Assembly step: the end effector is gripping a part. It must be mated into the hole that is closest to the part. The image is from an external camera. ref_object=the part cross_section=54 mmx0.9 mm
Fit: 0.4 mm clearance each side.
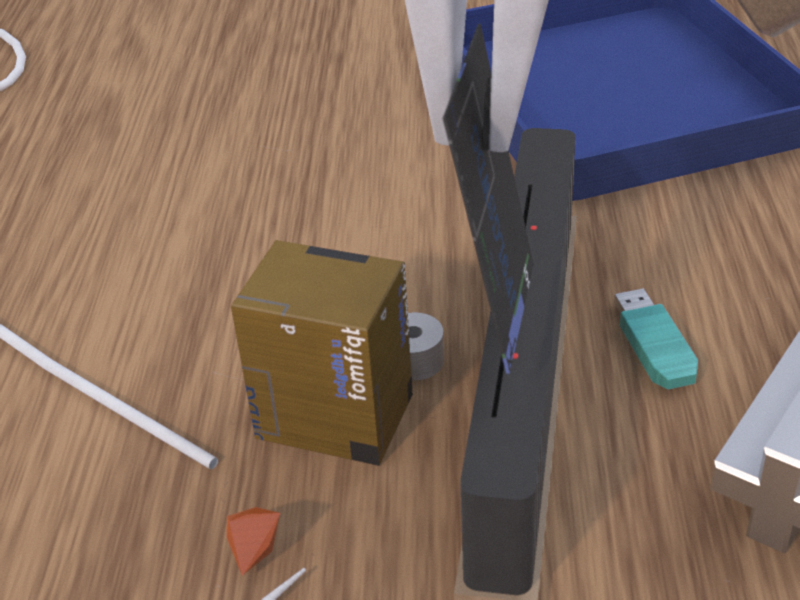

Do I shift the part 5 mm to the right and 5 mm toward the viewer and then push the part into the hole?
No. That move goes the wrong way. Swing the part's rear end 11 deg to the right and 3 deg toward the viewer, pivoting on its lower end. Turn it 2 deg anticlockwise, as seen from its rear end. Move the part 5 mm to the left and 5 mm toward the viewer. Then guide it straight in.
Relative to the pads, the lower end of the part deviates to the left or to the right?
Right
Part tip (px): (520, 316)
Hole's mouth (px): (503, 355)
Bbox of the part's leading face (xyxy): [507, 267, 533, 371]
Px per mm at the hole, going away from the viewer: 2.2
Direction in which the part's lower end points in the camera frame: [0.24, 0.79, 0.57]
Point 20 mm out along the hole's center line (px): (503, 306)
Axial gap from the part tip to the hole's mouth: 12 mm
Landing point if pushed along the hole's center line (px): (520, 345)
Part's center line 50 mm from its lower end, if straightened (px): (523, 182)
